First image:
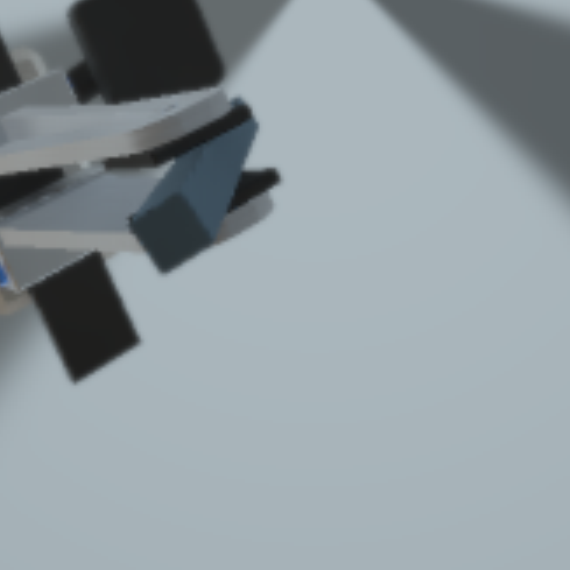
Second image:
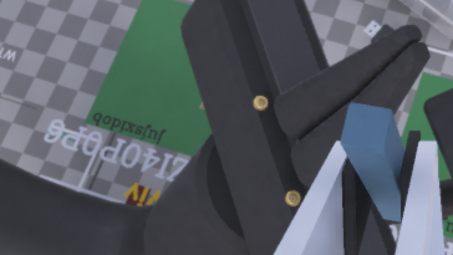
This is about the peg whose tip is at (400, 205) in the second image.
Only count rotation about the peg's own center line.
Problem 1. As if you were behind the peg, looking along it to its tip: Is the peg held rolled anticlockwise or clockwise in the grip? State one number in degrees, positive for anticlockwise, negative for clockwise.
-10
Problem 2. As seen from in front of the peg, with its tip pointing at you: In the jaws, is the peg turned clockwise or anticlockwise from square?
anticlockwise
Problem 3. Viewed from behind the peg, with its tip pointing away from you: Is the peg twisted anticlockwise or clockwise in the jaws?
clockwise
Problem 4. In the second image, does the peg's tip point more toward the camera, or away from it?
away
